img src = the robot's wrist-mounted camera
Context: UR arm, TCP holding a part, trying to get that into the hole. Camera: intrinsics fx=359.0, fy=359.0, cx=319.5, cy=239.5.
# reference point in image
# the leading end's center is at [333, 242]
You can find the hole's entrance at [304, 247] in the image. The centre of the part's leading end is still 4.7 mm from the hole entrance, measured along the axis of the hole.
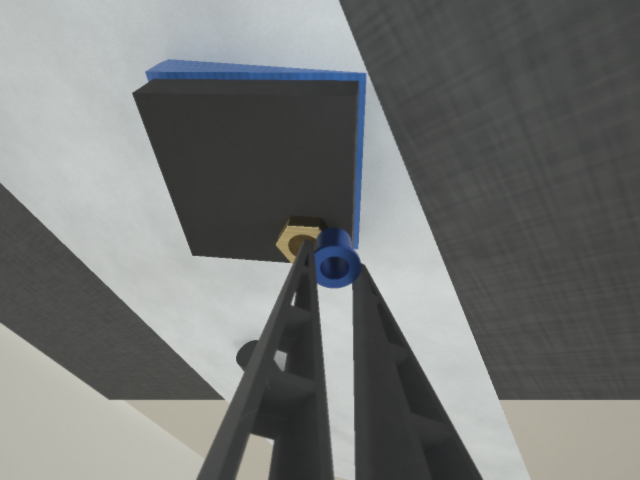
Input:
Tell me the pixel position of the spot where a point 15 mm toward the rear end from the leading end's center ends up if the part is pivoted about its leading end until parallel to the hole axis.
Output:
[328, 268]
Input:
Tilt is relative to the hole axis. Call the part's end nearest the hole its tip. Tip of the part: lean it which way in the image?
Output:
Right
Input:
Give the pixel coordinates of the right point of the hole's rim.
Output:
[321, 251]
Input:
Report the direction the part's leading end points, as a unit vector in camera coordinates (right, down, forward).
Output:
[0.00, -0.55, 0.84]
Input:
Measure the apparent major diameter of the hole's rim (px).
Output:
34 px
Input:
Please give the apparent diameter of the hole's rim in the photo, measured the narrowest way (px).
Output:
25 px
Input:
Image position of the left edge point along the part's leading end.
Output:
[315, 240]
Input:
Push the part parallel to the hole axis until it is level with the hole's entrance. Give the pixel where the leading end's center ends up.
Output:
[334, 235]
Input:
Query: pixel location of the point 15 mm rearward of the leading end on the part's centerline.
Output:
[334, 264]
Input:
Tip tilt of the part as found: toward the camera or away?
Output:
As found, the tip is tilted 9° away from the camera.
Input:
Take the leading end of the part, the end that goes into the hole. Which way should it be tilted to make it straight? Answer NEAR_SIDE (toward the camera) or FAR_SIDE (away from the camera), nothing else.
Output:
NEAR_SIDE
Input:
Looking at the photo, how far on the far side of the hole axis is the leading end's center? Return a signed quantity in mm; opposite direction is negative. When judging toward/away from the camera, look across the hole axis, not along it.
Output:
-10.6
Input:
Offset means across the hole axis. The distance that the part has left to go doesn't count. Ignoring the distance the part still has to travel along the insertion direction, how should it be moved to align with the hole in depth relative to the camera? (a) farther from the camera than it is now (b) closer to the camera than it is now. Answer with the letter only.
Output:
a
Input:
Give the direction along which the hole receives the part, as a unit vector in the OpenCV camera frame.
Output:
[0.14, -0.65, 0.74]
